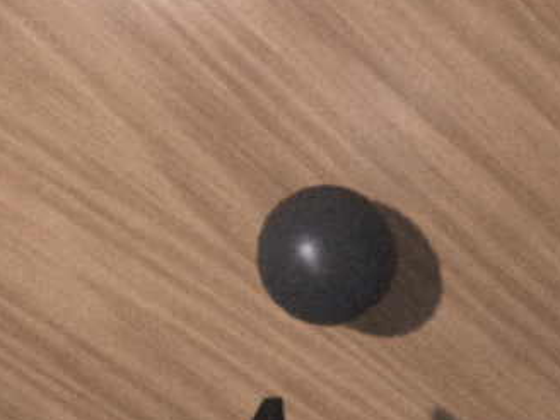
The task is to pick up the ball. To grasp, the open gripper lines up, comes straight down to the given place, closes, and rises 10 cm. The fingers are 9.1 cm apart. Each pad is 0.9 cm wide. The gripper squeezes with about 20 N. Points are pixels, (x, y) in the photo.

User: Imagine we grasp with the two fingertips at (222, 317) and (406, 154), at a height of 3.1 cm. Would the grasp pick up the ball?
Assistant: Yes.
